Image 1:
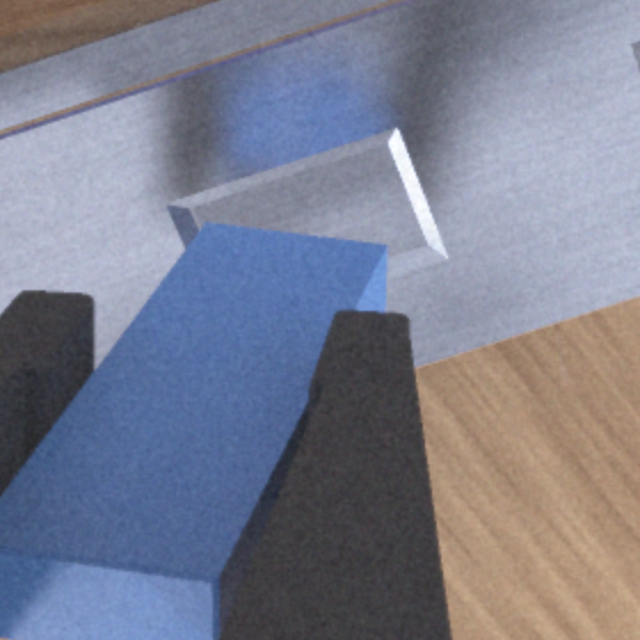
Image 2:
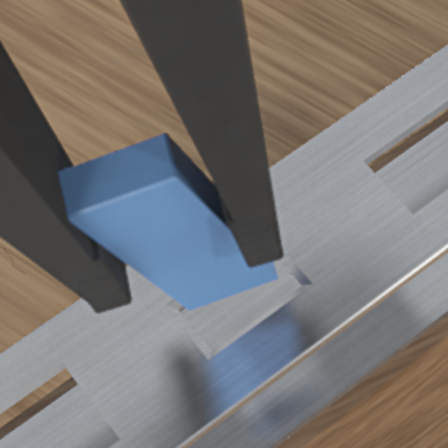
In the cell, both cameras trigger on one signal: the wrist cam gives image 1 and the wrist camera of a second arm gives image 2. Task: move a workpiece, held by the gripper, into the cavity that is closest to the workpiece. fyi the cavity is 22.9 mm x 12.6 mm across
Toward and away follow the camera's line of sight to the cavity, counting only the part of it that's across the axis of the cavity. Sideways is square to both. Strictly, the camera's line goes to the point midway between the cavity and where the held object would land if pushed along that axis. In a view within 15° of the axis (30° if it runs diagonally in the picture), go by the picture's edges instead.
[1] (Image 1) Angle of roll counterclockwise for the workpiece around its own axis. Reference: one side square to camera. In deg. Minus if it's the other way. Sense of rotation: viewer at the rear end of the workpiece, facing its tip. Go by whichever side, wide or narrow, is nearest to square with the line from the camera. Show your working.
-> Across its tip, its midline runs from (211, 258) to (383, 280)
Square to the camera, that would run from (220, 224) to (373, 312)
So it's rolled about 26° counterclockwise
Answer: 26
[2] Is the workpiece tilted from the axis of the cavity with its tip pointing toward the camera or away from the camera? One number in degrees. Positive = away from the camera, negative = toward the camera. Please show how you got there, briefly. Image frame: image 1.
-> Tip at (297, 269)
50 mm back along its center line: (107, 585)
If it were straight, that would be at (215, 550)
The difference has a component of 66.6 px away from the camera
At about 11.53 px/mm, that's 66.6 / 11.53 = 5.8 mm
Its rear end leans asin(5.8 / 50) = 7° that way, so its tip points toward the camera
Answer: -7
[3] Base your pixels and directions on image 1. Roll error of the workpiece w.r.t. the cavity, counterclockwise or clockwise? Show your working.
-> Across its tip, its midline runs from (211, 258) to (383, 280)
Matched to the cavity, that would run from (218, 288) to (377, 249)
So it's rolled about 23° clockwise
Answer: clockwise
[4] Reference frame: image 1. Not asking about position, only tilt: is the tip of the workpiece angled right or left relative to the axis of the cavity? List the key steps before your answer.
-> Tip at (297, 269)
50 mm back along its center line: (107, 585)
If it were straight, that would be at (215, 550)
The difference has a component of 94.9 px left
At about 13.51 px/mm, that's 94.9 / 13.51 = 7.0 mm
Its rear end leans asin(7.0 / 50) = 8° that way, so its tip points right
Answer: right
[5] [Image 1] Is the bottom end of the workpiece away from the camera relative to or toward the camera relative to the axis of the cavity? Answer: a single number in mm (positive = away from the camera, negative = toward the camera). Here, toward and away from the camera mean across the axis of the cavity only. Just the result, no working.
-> 0.2
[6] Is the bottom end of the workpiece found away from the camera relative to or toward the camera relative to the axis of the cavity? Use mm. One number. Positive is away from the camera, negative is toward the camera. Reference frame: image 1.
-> 0.2
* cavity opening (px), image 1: (308, 231)
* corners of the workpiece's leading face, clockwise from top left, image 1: (211, 224), (384, 246), (382, 313), (212, 291)
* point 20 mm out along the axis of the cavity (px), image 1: (284, 313)
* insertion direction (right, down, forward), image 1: [-0.05, -0.29, 0.96]
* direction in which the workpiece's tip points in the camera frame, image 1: [0.12, -0.35, 0.93]
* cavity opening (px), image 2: (238, 294)
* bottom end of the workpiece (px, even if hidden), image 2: (229, 276)
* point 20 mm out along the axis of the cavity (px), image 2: (217, 251)
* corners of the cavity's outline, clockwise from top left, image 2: (175, 305), (265, 242), (300, 283), (210, 348)
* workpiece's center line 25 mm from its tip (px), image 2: (181, 233)
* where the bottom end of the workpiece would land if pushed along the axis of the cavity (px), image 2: (238, 295)
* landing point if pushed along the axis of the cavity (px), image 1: (307, 233)
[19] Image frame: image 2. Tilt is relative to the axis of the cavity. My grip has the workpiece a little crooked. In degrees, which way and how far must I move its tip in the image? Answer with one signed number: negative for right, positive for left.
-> 10°
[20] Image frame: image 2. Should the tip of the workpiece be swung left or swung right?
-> It should be swung left.
